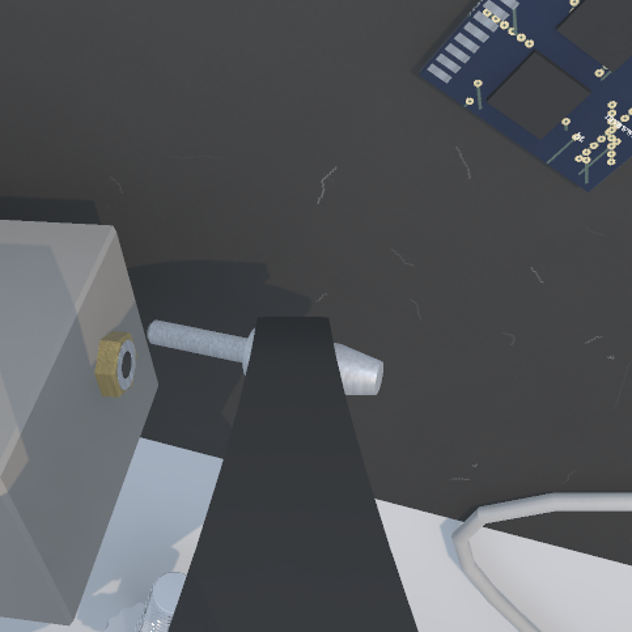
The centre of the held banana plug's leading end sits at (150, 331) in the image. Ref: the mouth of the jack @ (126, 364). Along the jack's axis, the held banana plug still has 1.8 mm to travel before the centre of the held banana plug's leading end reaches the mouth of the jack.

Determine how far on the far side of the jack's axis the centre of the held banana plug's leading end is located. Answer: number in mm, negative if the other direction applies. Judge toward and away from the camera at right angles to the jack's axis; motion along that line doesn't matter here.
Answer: 5.3
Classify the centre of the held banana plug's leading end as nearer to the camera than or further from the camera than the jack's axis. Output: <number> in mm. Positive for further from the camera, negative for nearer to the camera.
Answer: 5.3
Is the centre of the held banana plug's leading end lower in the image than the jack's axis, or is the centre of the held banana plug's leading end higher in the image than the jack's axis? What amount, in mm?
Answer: 5.8 mm higher
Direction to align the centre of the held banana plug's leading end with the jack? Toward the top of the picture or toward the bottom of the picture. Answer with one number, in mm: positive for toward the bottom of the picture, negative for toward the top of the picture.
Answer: 5.8
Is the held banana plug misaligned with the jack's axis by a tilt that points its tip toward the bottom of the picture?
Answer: no
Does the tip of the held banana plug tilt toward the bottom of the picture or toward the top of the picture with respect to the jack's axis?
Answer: up
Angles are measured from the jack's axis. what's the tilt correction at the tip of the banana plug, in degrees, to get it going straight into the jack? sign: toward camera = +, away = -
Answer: +5°
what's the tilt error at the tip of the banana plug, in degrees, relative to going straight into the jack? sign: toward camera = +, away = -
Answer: -5°
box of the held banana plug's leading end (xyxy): [146, 322, 154, 339]
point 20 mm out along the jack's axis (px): (248, 374)
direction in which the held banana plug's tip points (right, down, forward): [-0.94, -0.19, 0.27]
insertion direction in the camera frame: [-0.98, -0.07, 0.18]
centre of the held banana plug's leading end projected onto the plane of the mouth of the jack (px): (140, 330)
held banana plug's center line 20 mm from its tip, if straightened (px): (268, 339)
